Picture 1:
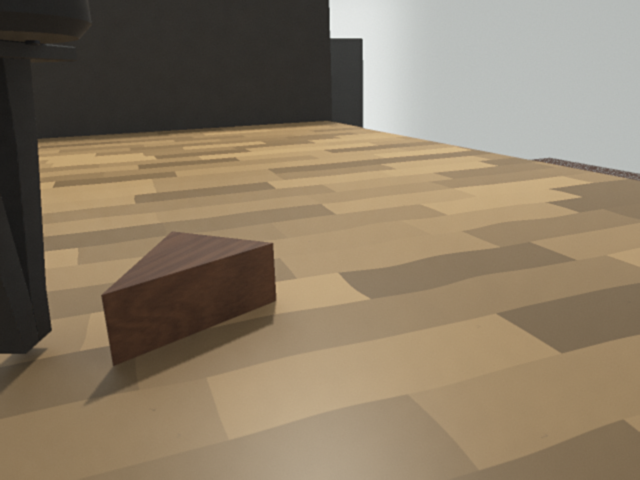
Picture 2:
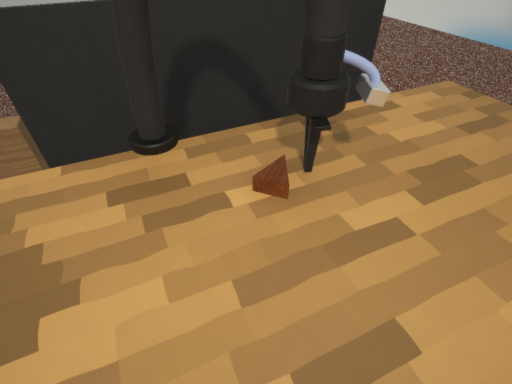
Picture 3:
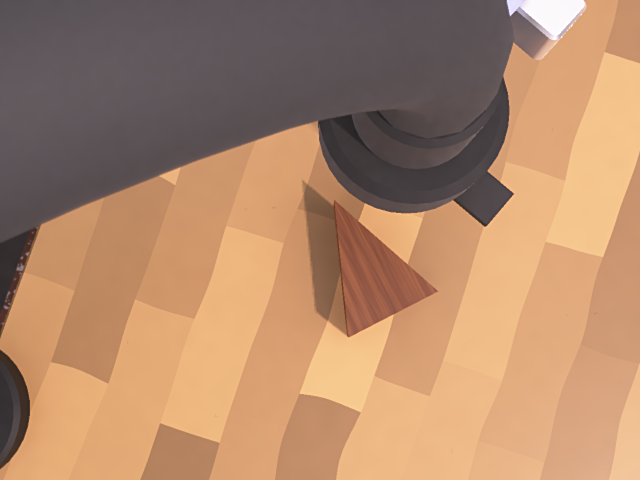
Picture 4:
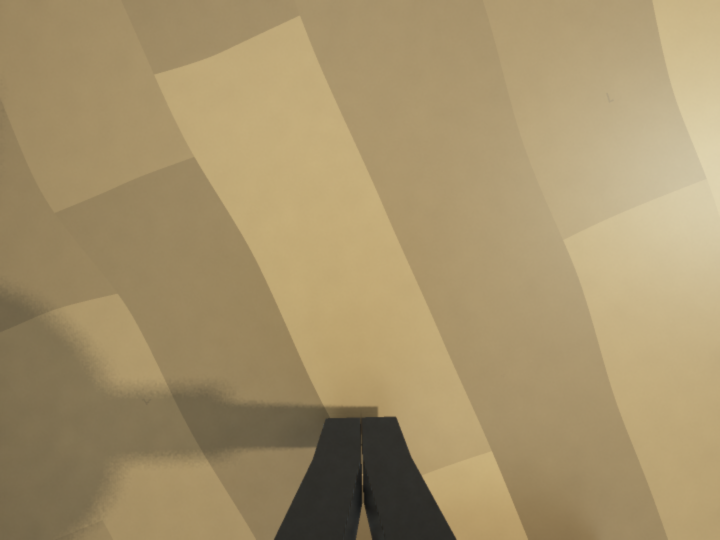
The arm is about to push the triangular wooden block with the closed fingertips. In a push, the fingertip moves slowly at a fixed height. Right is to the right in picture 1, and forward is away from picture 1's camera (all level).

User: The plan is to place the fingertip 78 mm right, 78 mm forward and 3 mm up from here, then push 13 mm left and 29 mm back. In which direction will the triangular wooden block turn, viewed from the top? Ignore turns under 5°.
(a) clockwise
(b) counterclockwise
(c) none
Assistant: c
